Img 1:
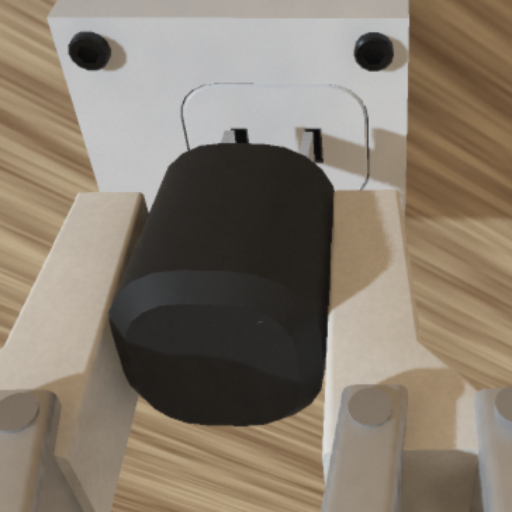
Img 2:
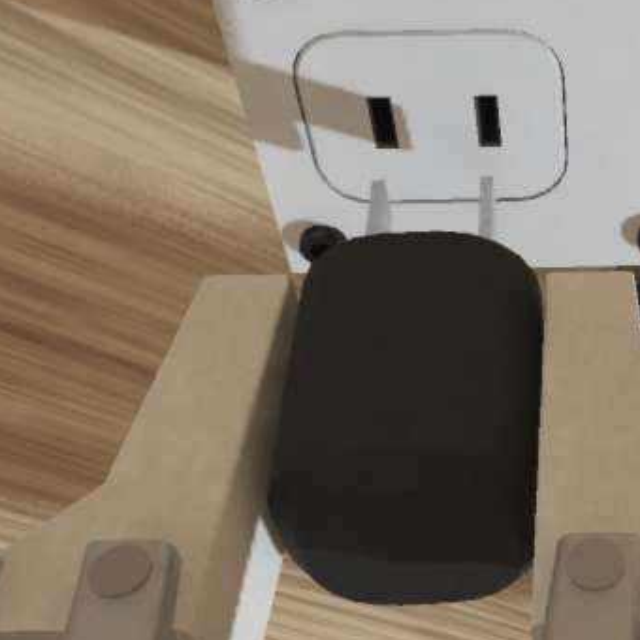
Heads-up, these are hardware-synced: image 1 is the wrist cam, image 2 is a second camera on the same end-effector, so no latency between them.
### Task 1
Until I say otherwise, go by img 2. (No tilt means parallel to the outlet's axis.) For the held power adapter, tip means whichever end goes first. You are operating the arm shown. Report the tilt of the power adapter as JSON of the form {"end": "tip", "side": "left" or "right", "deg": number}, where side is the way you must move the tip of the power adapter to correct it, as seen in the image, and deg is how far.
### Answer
{"end": "tip", "side": "right", "deg": 2.2}

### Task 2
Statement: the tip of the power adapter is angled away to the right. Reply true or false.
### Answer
false

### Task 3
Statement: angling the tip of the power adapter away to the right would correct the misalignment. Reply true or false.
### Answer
true

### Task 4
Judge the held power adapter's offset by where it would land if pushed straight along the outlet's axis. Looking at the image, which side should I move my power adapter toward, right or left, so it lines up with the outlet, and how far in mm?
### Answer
Left, 1.1 mm

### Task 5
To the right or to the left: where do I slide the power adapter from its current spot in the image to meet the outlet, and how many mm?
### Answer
To the left, 1.1 mm

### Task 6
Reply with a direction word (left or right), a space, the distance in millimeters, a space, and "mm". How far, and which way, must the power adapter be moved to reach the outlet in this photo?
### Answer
left 1.1 mm

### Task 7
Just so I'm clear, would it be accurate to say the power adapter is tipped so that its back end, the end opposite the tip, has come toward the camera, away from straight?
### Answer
No

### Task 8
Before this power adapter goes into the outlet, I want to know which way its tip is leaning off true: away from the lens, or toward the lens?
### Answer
Toward the lens

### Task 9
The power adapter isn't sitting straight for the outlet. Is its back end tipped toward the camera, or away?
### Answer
Away

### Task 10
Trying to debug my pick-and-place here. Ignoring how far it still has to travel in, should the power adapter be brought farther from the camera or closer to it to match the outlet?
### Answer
Closer

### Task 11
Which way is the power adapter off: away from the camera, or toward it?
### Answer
away

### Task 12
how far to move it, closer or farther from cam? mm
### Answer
closer, 5.3 mm
